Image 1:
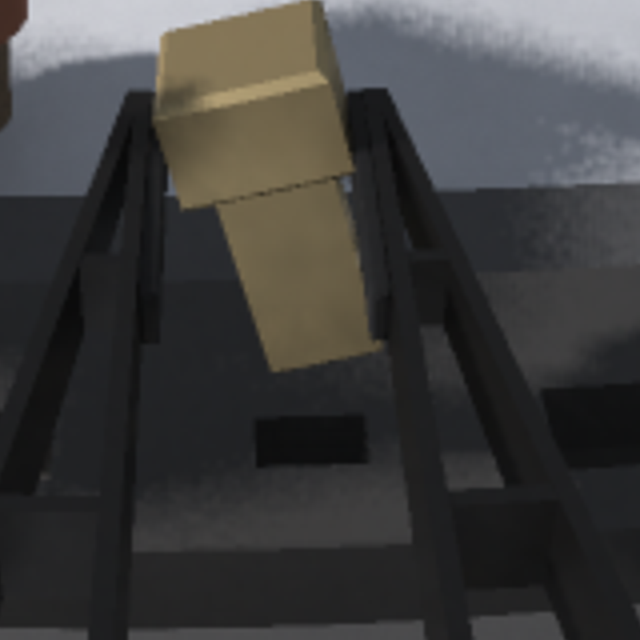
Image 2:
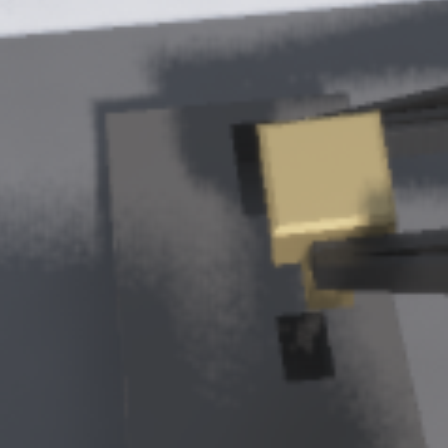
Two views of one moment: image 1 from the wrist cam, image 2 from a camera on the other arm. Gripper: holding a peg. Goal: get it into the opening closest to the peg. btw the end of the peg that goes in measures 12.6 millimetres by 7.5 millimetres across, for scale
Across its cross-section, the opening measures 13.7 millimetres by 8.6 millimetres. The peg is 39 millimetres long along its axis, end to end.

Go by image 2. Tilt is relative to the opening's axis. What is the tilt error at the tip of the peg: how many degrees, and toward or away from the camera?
14° away from the camera
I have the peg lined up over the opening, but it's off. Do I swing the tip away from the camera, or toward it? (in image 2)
Toward the camera.
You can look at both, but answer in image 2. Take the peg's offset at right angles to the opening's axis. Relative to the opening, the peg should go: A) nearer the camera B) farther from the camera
A
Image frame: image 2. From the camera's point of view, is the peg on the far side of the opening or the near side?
The far side
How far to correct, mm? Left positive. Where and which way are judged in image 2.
2.9 mm
